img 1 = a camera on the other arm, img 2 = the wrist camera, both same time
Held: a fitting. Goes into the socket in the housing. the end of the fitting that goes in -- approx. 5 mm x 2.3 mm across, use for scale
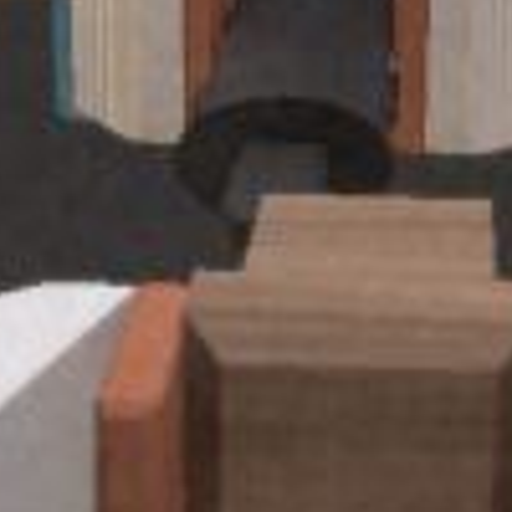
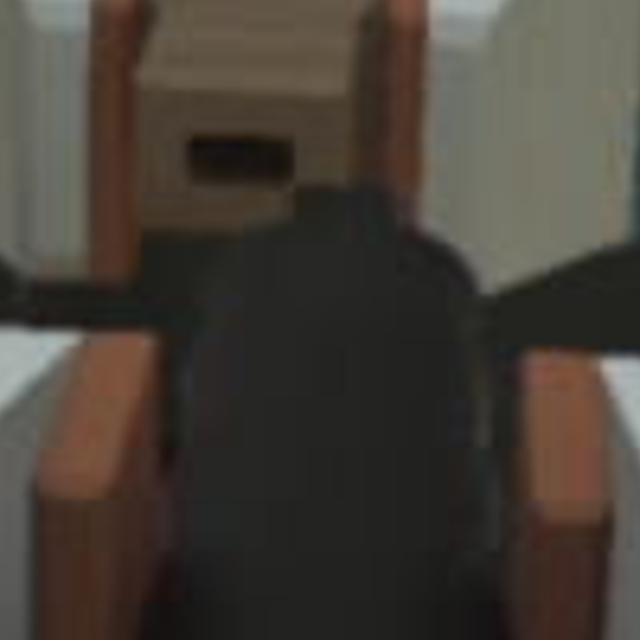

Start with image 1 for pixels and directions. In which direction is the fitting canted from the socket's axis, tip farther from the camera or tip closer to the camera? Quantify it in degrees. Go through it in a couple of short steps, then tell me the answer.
Tip at (269,236)
50 mm back along its center line: (309,38)
If it were straight, that would be at (321,30)
The difference has a component of 9.6 px farther from the camera
At about 14.48 px/mm, that's 9.6 / 14.48 = 0.7 mm
Its tail end leans asin(0.7 / 50) = 1° that way, so its tip points closer to the camera
Answer: Closer, 1 deg

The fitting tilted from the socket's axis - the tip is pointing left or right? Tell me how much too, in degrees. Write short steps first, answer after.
Tip at (269,236)
50 mm back along its center line: (309,38)
If it were straight, that would be at (321,30)
The difference has a component of 10.3 px left
At about 14.63 px/mm, that's 10.3 / 14.63 = 0.7 mm
Its tail end leans asin(0.7 / 50) = 1° that way, so its tip points right
Answer: Right, 1 deg
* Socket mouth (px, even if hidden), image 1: (375,275)
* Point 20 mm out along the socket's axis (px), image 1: (386,167)
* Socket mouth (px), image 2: (238,161)
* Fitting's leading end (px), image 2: (345,200)
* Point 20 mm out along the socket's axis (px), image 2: (211,276)
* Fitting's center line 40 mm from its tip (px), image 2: (330,510)
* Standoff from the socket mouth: 6.2 mm
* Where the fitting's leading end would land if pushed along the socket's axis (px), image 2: (348,167)
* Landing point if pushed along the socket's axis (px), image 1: (260,273)

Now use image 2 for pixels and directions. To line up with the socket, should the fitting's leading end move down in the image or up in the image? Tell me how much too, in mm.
Up, 0.3 mm

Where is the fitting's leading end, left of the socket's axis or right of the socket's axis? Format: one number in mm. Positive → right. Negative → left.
5.4

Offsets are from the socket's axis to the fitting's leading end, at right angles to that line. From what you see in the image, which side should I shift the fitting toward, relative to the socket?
The left
